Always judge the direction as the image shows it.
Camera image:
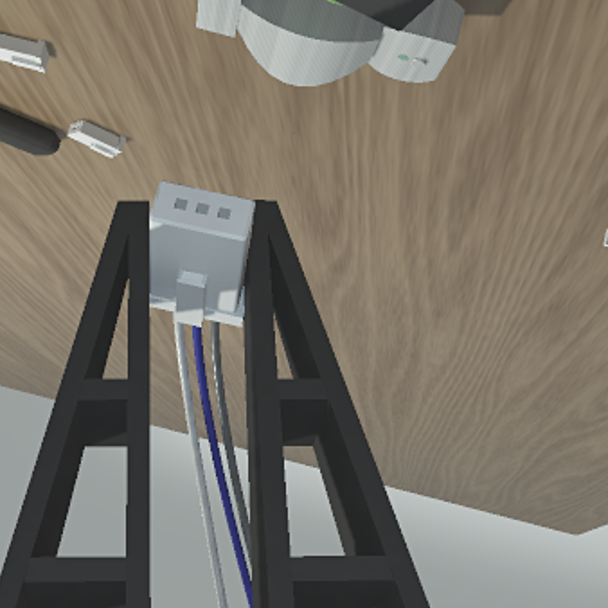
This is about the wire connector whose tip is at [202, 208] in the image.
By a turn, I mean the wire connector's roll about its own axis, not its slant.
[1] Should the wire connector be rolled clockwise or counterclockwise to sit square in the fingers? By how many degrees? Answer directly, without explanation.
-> 14° counterclockwise
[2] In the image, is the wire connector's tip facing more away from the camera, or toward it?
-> Toward
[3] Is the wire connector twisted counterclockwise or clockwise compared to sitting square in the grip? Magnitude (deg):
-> 14° clockwise
